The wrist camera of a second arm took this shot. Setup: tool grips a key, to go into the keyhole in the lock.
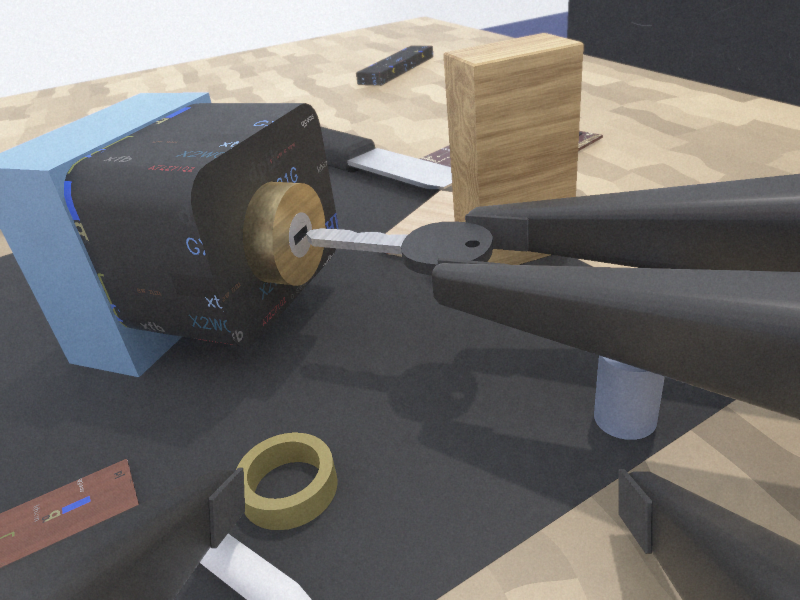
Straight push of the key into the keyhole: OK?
Yes. It's lined up and straight, so guide it straight in.

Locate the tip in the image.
(308, 235)

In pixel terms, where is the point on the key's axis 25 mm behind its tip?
(386, 242)

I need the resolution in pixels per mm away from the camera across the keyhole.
1.7

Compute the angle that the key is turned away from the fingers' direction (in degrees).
0

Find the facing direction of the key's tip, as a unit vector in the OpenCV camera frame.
[-0.93, -0.11, 0.36]

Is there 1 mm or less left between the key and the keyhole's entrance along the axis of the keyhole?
No

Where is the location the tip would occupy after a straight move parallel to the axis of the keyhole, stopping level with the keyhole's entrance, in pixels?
(300, 234)

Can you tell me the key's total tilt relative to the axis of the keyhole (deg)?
0
